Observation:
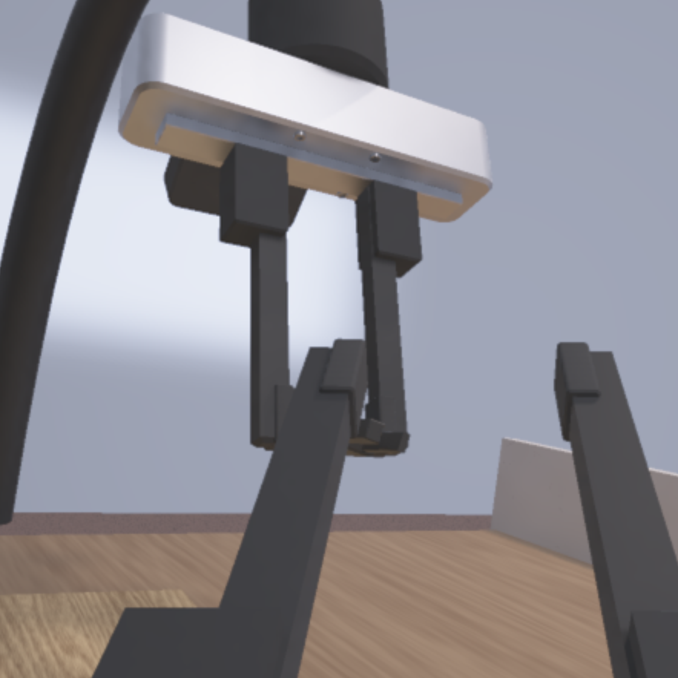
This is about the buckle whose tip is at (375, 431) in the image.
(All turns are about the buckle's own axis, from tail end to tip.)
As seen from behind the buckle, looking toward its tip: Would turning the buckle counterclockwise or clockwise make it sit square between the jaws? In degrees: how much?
15° clockwise
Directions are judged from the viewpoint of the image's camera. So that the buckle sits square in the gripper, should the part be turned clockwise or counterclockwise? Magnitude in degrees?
15° counterclockwise
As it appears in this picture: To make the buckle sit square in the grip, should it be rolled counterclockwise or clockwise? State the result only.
counterclockwise
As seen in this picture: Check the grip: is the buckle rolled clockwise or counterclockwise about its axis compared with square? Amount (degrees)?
15° clockwise
